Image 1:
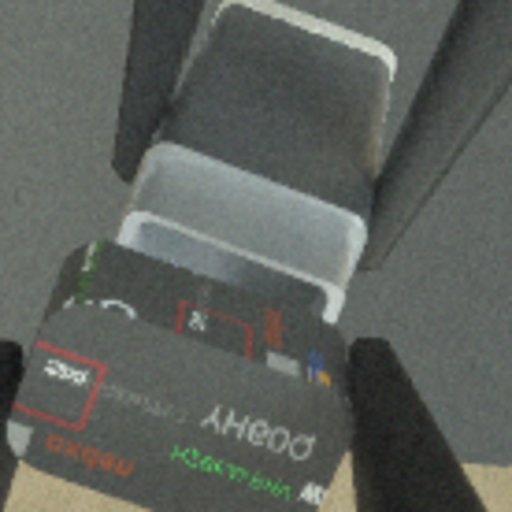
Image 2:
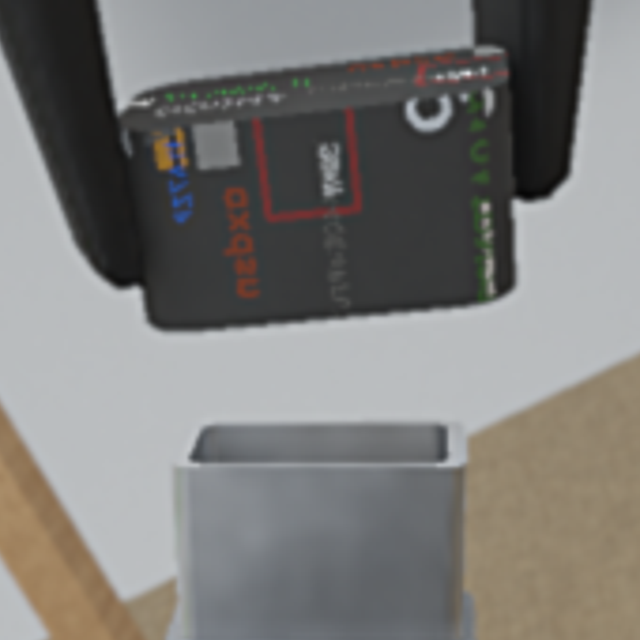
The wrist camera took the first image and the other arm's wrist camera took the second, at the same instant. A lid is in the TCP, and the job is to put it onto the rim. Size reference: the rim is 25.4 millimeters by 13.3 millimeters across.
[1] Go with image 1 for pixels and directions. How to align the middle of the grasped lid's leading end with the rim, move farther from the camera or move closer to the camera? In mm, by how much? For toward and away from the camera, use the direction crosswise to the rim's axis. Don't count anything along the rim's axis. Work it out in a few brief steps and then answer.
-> Image 1: leading end at (187, 356), rim at (218, 298)
Image 2: leading end at (332, 285), rim at (320, 443)
Let g be the gap along the axis, d the offset away from image 1's camera, and s the offset to the right in image 1
s ≈ -1.2 mm
In image 1 it looks 6.7 mm out along the axis: 0.47 g + 0.88 d + 0.01 s = 6.7
In image 2 it looks 13.1 mm out along the axis: 0.95 g + 0.3 d + 0.01 s = 13.1
Solving: g = 13.7 mm, d = 0.3 mm
Answer: 0.3 mm closer

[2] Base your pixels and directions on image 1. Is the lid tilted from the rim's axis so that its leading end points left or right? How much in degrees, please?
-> 5° left

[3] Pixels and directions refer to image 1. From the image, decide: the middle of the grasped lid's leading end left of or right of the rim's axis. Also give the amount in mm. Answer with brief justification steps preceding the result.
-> Leading end at (187, 356), rim at (218, 298)
Gap along the axis ≈ 13.6 mm
Pushed straight on, it lands at (207, 297)
Its miss has a component of 10.9 px left
Scale that way ≈ 9.08 px/mm
Offset = 10.9 / 9.08 = 1.2 mm
Answer: 1.2 mm left

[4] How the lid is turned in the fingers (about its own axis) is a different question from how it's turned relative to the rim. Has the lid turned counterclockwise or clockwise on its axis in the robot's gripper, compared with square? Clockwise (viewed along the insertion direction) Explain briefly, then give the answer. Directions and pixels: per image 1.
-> Across its leading end, its midline runs from (46, 306) to (325, 406)
Square in the fingers, that would run from (39, 357) to (337, 355)
So it's rolled about 22° clockwise
Answer: Clockwise

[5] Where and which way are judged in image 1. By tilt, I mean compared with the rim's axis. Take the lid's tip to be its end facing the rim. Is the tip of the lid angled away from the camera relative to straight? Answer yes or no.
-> yes

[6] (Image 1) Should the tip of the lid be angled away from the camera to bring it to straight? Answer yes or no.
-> no
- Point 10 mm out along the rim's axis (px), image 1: (204, 340)
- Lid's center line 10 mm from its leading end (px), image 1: (182, 400)
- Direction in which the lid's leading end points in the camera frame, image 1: [0.08, -0.43, 0.90]
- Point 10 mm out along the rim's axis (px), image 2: (319, 329)
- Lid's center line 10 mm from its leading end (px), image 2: (319, 164)
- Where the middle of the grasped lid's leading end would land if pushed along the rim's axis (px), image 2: (334, 441)
